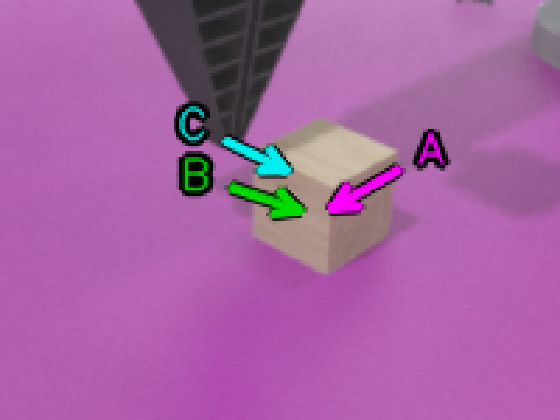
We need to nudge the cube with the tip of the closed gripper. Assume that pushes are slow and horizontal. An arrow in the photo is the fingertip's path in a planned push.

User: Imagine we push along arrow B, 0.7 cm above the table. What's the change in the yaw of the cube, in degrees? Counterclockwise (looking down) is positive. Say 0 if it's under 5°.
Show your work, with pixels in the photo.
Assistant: The push goes from [232, 187] to [298, 210].
In the photo, it goes mostly right.
The center of mass is at [323, 194]. Projected to the push's height, it's at [322, 219].
The push's line passes through the center of mass.
Pushing right, through the center of mass, slides it with almost no turn.
Answer: 0
